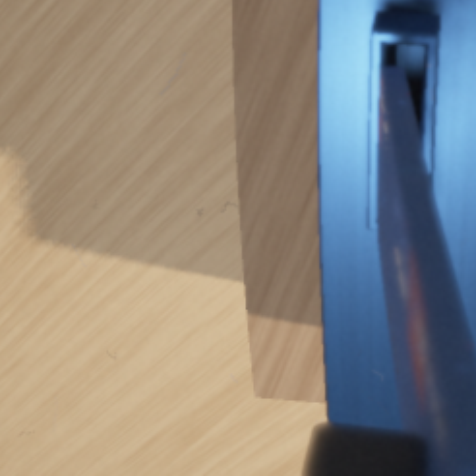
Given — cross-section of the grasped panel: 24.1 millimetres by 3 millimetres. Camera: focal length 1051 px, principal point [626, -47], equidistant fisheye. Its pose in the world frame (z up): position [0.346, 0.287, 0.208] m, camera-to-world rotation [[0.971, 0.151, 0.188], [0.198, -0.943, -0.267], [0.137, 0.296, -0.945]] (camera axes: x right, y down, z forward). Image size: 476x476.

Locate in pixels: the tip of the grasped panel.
[389, 153]
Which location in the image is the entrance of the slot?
[400, 137]
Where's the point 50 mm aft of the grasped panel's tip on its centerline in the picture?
[423, 352]
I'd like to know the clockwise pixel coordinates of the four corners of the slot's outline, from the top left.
[383, 45], [424, 47], [417, 222], [380, 220]
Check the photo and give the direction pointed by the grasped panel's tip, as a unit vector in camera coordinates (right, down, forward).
[-0.27, -0.18, 0.95]
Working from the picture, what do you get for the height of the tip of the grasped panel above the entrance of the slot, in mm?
1.8 mm
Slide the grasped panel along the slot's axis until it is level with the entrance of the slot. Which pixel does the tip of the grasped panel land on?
[390, 147]
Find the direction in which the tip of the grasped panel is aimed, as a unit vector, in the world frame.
[-0.11, -0.14, -0.98]
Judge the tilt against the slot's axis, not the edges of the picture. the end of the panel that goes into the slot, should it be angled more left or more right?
right
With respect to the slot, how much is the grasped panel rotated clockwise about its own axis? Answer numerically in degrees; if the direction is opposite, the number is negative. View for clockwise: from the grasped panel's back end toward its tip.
0
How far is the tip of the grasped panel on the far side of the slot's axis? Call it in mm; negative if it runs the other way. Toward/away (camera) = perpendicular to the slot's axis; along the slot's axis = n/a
+1.6
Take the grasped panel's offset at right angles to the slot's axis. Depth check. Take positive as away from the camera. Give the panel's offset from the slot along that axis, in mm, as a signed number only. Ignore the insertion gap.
+1.6
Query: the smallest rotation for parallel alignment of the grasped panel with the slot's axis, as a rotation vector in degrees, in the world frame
[8, -6, 0]
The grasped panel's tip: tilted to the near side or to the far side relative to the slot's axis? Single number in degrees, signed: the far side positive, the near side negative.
+8
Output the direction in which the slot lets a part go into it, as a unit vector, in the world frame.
[0.00, 0.00, -1.00]
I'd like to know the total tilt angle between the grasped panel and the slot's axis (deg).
10°
